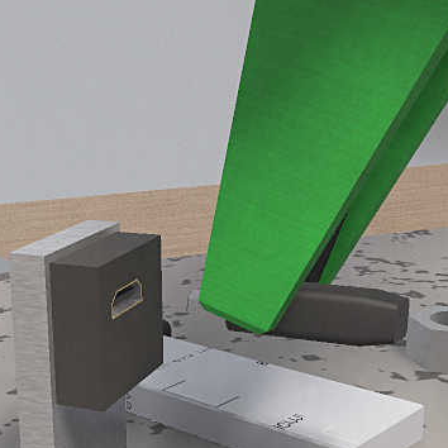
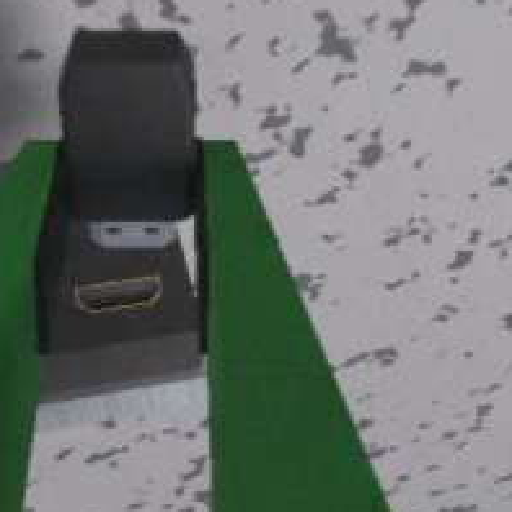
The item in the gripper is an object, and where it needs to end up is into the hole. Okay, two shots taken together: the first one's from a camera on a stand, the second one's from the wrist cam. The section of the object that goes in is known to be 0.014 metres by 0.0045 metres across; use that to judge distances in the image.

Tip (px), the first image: [198, 298]
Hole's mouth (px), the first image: [127, 297]
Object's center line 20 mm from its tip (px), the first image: [294, 308]
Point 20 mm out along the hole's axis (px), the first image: [213, 306]
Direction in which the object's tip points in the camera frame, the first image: [-0.89, -0.09, 0.44]
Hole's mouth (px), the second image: [119, 294]
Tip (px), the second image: [133, 237]
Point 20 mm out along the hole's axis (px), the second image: [117, 219]
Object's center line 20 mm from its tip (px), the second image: [130, 151]
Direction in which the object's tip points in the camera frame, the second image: [0.00, 0.77, 0.64]
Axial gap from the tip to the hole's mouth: 17.6 mm
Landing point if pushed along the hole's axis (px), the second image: [134, 302]
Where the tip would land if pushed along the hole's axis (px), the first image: [122, 290]
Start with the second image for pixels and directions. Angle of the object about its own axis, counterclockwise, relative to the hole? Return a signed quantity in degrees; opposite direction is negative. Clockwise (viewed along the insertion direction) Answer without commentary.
-12
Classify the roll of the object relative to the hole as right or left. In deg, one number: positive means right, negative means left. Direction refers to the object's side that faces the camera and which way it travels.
-12
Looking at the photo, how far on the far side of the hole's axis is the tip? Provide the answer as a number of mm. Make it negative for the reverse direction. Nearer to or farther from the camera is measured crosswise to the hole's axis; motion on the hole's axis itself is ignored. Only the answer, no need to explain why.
-1.8
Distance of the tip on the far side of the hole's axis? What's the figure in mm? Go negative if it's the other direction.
-1.8
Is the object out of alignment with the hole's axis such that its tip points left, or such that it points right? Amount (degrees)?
1° right
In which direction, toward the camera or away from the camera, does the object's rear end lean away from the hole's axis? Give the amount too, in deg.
1° away
